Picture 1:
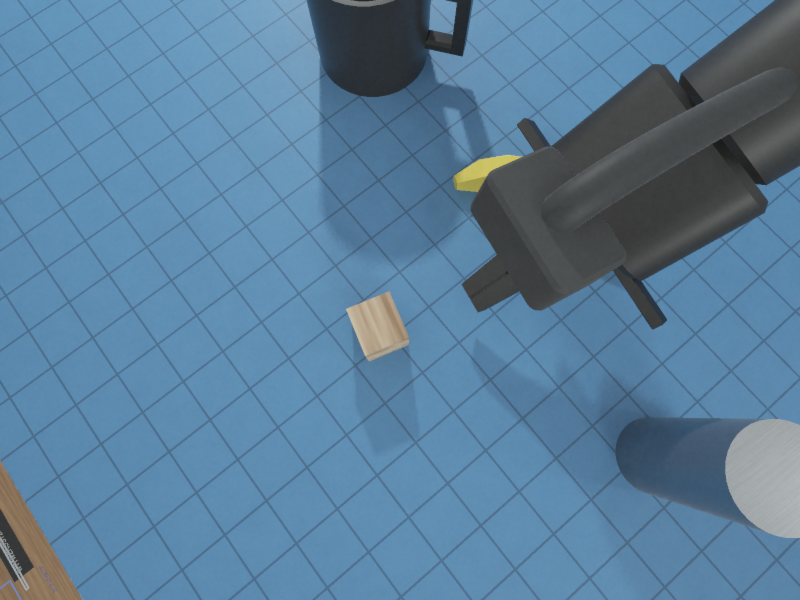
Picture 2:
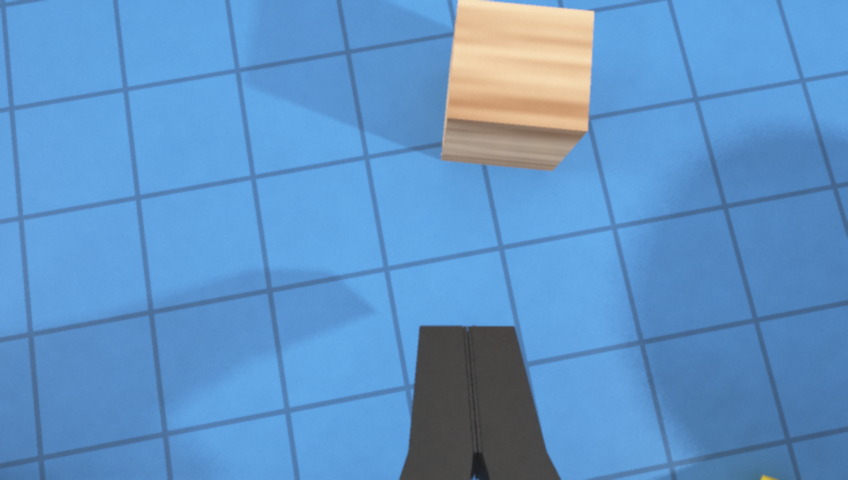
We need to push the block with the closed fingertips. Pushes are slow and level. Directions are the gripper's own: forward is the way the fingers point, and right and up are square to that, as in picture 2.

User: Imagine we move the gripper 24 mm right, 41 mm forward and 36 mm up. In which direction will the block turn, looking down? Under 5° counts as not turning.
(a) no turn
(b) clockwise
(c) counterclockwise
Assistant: c
